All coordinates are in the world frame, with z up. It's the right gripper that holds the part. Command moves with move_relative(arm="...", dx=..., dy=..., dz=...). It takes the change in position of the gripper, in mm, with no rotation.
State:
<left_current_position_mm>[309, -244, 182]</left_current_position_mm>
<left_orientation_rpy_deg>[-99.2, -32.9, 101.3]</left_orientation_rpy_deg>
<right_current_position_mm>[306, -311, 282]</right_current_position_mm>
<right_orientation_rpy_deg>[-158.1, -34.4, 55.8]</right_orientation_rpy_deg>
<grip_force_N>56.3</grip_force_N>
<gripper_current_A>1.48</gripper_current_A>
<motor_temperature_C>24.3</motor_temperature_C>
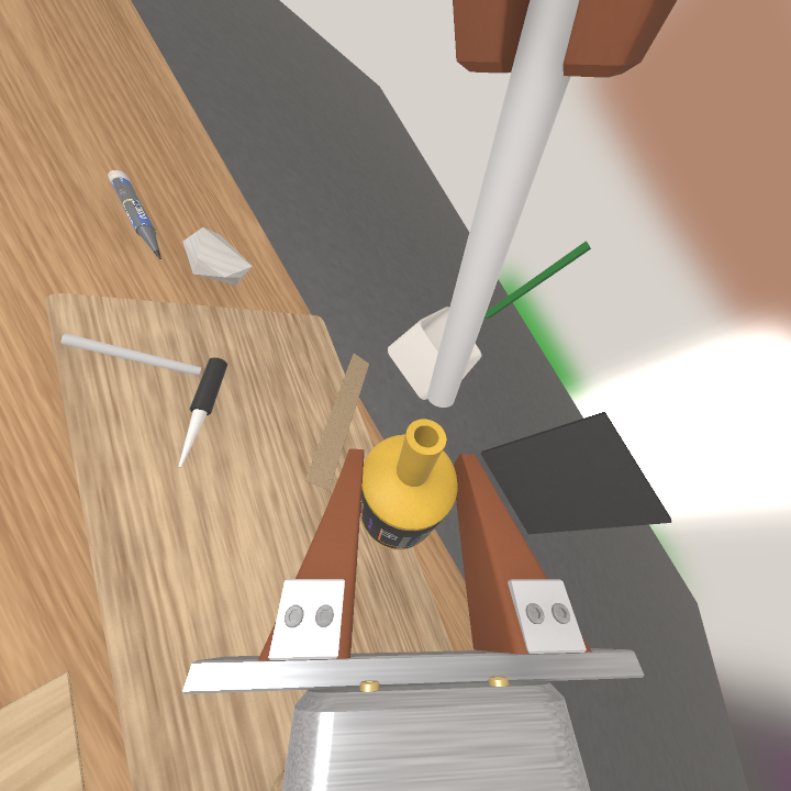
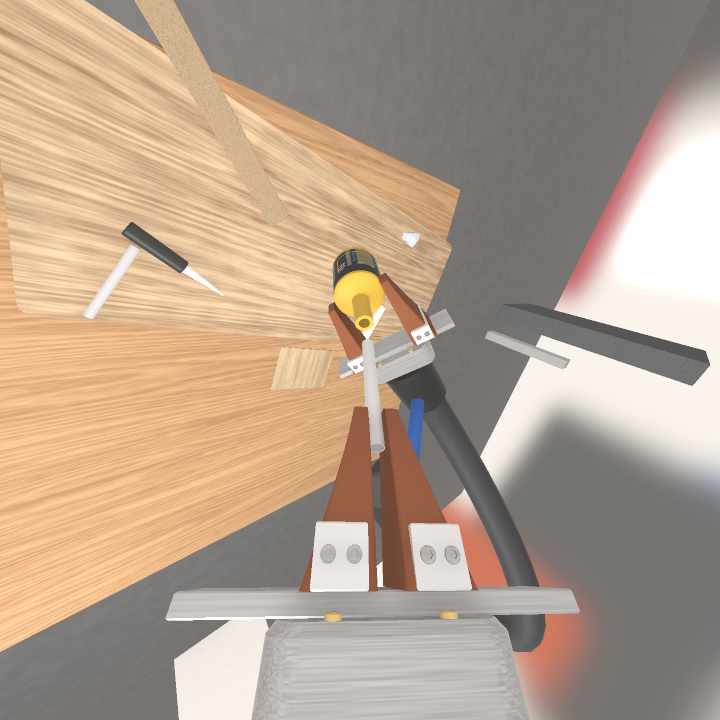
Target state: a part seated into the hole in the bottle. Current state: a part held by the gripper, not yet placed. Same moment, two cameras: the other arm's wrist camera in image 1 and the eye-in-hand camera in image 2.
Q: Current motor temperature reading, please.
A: 24.3 C
